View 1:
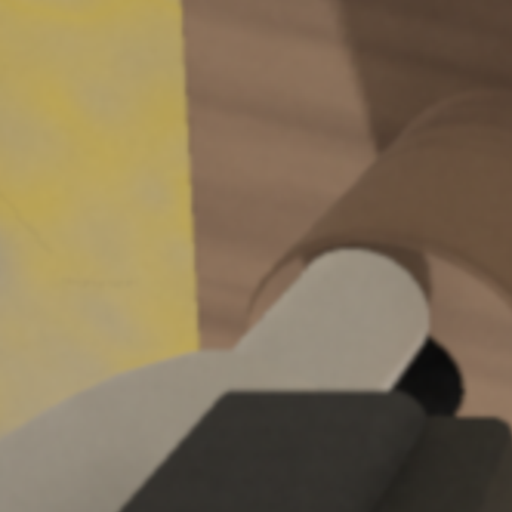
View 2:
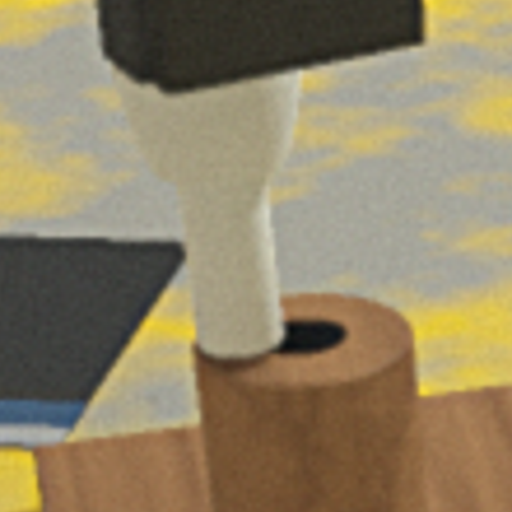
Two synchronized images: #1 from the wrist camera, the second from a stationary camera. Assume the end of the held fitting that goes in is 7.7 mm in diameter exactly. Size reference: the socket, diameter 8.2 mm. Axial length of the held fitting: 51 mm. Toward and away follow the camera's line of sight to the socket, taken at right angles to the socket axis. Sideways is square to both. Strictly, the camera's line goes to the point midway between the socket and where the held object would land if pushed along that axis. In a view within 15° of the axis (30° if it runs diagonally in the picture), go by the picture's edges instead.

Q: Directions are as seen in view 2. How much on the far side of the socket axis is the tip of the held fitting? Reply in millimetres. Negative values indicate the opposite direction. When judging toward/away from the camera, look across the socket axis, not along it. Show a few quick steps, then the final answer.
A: View 2: tip at (240, 339), socket at (302, 336)
View 1: tip at (367, 304), socket at (400, 378)
Let g be the gap along the axis, d the offset away from view 2's camera, and s the offset to the right in view 2
s ≈ -5.5 mm
In view 2 it looks 0.2 mm out along the axis: 0.91 g + 0.41 d = 0.2
In view 1 it looks -4.0 mm across the axis (right is positive): 0.94 d + 0.35 s = -4.0
Solving: g = 1.2 mm, d = -2.2 mm
Answer: -2.2
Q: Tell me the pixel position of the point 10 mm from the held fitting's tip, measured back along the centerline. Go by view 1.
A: (303, 383)
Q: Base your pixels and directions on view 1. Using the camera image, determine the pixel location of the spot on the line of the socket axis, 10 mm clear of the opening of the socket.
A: (342, 461)
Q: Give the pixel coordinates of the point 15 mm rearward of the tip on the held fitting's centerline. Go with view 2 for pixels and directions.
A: (221, 184)
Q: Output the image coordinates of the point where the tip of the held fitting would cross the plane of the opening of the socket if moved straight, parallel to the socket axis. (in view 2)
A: (241, 352)
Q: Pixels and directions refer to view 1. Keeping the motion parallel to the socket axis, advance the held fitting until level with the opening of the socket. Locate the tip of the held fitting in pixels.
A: (375, 295)
